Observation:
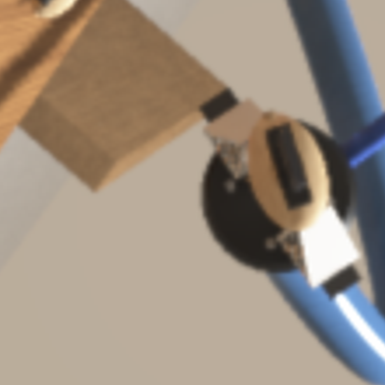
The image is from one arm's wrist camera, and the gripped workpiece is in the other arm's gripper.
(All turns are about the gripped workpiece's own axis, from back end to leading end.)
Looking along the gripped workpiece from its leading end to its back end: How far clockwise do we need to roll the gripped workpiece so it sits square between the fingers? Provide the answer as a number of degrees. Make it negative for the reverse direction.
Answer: -17
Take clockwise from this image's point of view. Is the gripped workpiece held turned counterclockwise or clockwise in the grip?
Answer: Clockwise
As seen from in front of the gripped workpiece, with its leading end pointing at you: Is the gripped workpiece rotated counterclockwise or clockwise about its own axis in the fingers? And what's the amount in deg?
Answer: 17° clockwise
